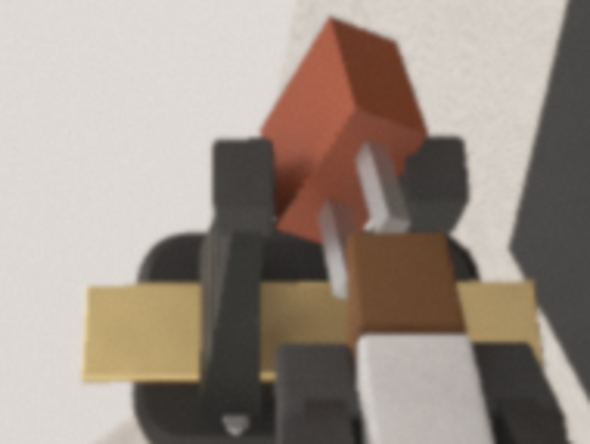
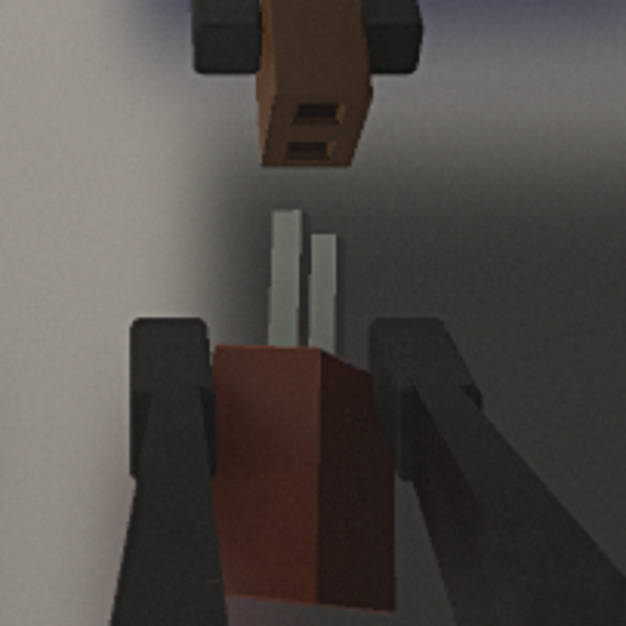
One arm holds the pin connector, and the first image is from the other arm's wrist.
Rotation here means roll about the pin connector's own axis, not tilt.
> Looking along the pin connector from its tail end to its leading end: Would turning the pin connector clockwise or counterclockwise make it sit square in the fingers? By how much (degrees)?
clockwise, 28°
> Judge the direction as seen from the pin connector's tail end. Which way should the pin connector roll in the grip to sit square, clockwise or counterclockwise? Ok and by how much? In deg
clockwise, 28°
